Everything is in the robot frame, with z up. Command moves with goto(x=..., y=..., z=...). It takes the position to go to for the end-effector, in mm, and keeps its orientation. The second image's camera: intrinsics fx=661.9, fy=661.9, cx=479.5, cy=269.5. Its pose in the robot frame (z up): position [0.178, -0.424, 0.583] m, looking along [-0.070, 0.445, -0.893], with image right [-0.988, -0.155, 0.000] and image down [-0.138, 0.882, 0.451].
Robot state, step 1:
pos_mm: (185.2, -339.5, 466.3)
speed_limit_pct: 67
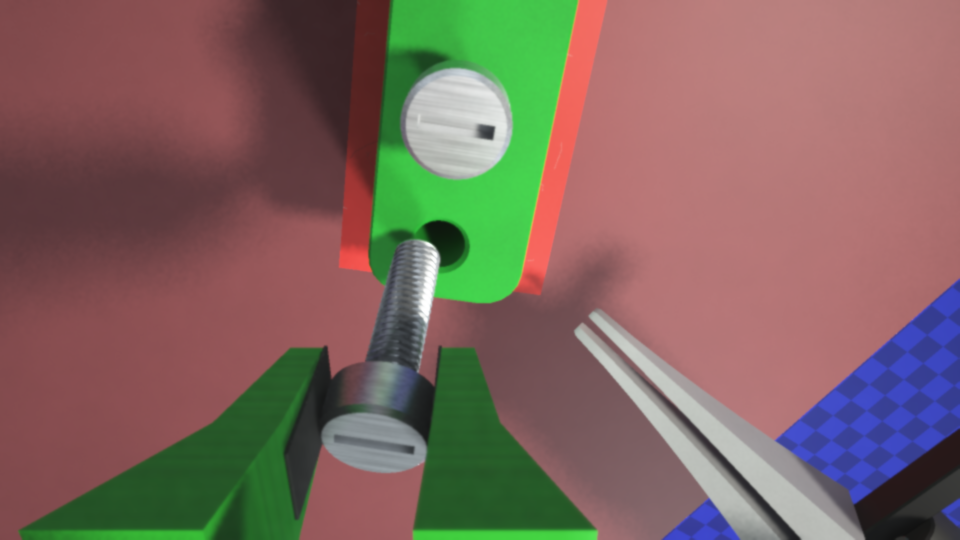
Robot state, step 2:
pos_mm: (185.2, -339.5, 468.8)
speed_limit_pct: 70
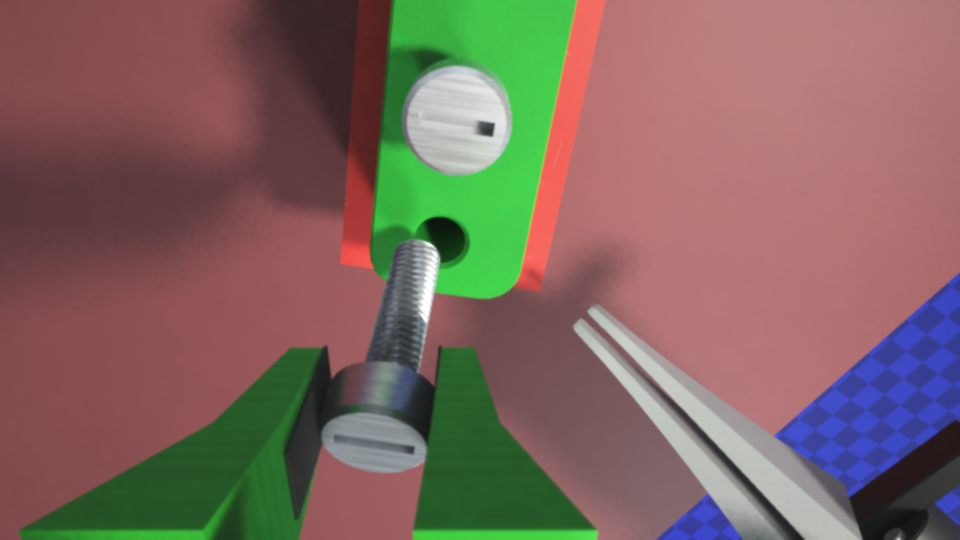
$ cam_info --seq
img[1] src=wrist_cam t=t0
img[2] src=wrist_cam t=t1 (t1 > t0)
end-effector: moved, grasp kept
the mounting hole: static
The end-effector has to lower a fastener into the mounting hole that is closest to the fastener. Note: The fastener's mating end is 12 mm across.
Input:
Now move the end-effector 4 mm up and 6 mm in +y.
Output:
goto(x=185.2, y=-333.5, z=472.8)
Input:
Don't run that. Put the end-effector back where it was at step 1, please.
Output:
goto(x=185.2, y=-339.5, z=466.3)
